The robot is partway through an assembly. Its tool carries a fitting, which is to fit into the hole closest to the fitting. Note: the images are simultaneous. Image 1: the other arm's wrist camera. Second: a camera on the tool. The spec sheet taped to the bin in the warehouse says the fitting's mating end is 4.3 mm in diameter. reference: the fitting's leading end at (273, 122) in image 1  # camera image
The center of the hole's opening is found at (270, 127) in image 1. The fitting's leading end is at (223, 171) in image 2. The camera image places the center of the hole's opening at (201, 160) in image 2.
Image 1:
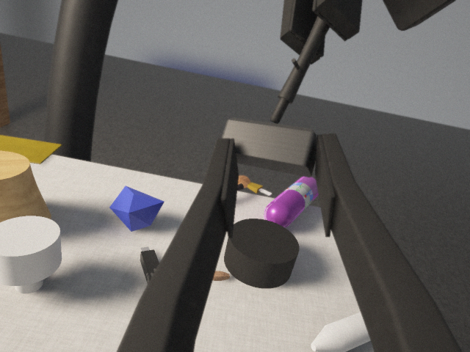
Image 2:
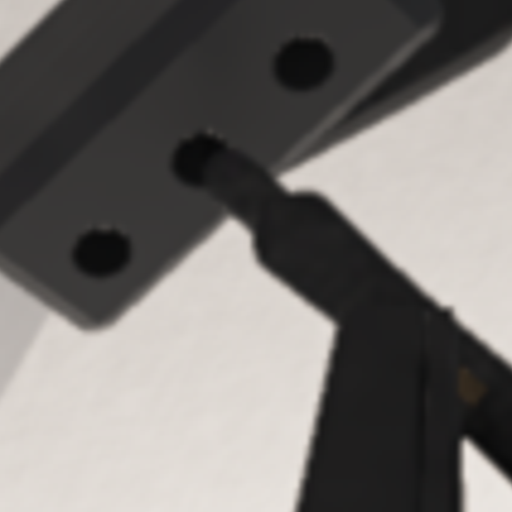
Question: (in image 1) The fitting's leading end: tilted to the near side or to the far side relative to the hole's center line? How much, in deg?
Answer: 15° to the far side
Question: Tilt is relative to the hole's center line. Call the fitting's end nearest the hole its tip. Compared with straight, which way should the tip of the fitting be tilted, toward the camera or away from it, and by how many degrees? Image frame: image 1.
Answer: Toward the camera, 15°
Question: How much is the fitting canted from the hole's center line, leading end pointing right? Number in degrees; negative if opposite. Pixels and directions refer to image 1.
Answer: -11
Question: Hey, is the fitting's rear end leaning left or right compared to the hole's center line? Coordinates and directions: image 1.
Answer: right
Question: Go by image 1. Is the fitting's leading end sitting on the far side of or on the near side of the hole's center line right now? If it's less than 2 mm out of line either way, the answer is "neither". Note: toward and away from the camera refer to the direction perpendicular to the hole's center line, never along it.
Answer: neither
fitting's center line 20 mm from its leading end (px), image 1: (295, 78)
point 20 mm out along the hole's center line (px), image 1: (282, 85)
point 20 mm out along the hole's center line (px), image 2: (256, 312)
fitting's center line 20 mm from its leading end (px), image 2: (366, 295)
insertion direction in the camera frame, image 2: [-0.23, -0.68, 0.70]
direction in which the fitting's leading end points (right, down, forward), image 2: [-0.52, -0.56, 0.64]
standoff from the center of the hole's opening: 2.1 mm
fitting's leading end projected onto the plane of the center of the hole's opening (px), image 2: (217, 156)
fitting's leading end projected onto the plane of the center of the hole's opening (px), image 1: (272, 126)
